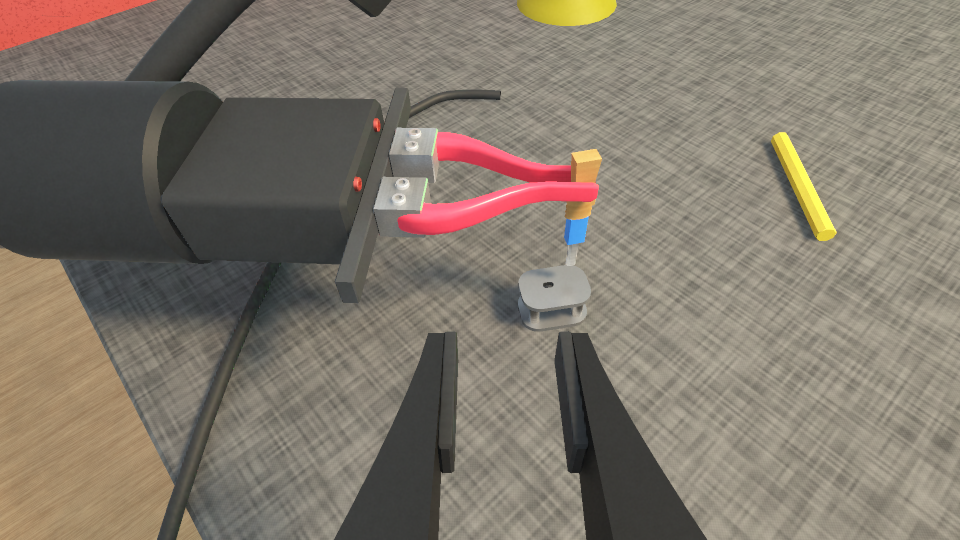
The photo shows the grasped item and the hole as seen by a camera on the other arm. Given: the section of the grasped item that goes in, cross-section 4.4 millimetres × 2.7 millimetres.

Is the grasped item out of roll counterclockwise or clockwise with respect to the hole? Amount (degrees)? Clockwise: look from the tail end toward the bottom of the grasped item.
Can't tell exactly from this view: somewhere between 4° clockwise and 26° counterclockwise. I'd look again from closer, or from another side.
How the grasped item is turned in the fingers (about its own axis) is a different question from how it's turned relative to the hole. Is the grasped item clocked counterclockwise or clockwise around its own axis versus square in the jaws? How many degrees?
Can't tell exactly from this view: somewhere between 2° clockwise and 28° counterclockwise. A closer look or another angle would help.
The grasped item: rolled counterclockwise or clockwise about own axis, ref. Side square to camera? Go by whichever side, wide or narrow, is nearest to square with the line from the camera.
counterclockwise
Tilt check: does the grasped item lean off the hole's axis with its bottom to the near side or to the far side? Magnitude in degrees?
0°
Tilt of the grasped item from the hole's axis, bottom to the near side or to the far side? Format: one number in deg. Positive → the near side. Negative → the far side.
0
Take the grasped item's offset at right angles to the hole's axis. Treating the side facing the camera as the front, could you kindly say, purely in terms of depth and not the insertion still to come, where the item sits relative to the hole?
Behind it
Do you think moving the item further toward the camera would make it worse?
No
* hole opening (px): (548, 284)
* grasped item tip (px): (570, 263)
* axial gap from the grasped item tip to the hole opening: 1.1 cm
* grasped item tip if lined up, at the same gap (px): (549, 269)
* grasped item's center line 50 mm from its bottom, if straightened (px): (583, 173)
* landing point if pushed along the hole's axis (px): (568, 278)
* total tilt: 0°
